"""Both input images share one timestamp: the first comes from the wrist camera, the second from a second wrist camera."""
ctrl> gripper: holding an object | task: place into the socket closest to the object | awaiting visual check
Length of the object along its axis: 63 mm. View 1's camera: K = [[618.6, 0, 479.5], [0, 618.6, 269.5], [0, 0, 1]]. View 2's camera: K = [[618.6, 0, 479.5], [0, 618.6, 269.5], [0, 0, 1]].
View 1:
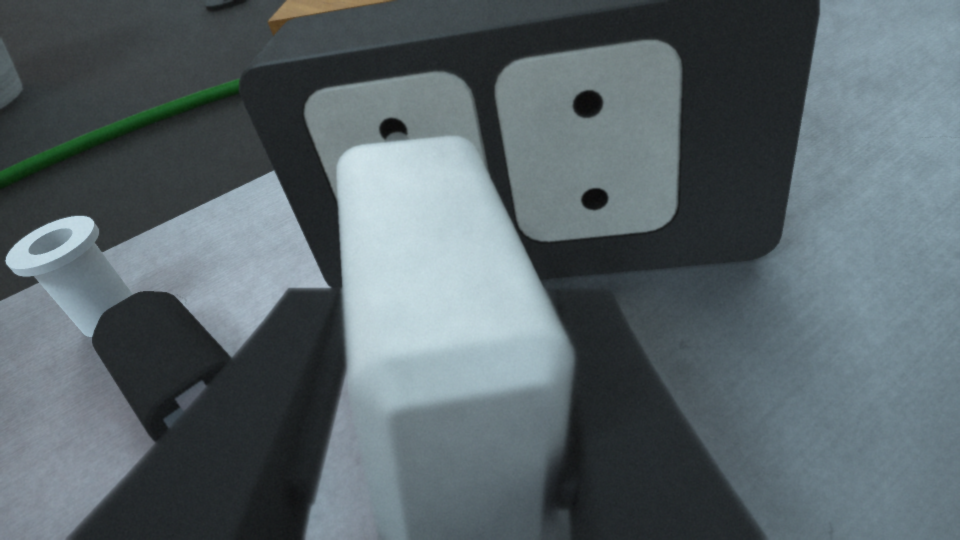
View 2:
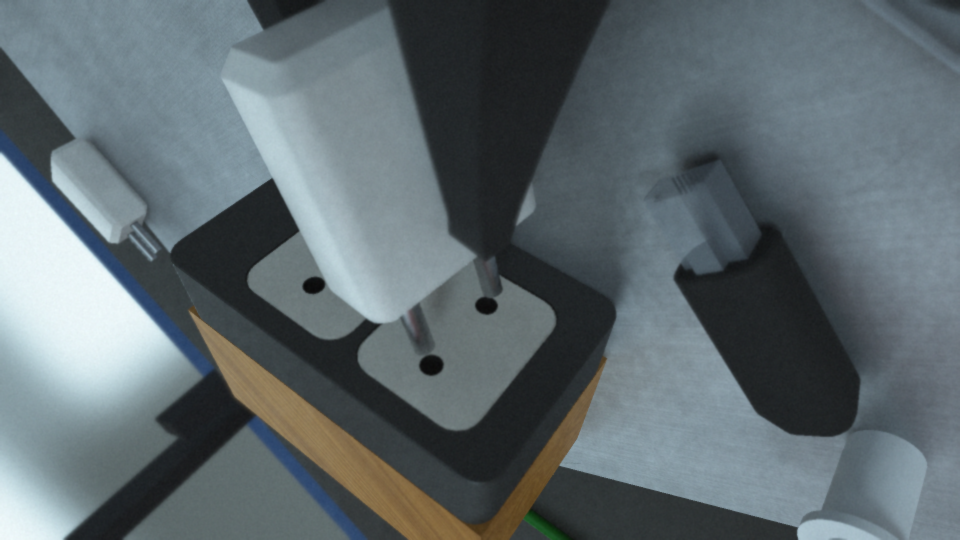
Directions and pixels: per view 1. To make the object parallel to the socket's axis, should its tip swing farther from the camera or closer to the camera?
Closer

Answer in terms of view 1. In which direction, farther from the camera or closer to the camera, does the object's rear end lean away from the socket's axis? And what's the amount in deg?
Closer, 10 degrees

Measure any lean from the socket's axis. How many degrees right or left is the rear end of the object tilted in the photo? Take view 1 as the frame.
13° right.

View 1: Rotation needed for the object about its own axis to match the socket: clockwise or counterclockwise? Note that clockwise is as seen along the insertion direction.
Counterclockwise

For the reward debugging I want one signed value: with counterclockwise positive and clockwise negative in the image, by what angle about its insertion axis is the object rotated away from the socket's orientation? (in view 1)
-10°
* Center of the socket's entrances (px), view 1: (407, 177)
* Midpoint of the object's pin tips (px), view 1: (402, 193)
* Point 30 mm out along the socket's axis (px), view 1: (376, 288)
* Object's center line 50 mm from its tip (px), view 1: (451, 406)
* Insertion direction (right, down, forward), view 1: [0.06, -0.66, 0.75]
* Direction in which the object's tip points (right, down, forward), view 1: [-0.21, -0.58, 0.79]
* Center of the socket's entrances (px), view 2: (460, 334)
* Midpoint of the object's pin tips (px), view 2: (460, 319)
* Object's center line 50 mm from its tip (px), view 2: (384, 94)
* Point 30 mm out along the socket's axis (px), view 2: (463, 236)
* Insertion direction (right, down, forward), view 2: [-0.04, 0.64, 0.76]
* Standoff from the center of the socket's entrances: 5 mm
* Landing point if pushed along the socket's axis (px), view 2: (459, 334)
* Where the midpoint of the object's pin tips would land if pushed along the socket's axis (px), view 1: (407, 176)
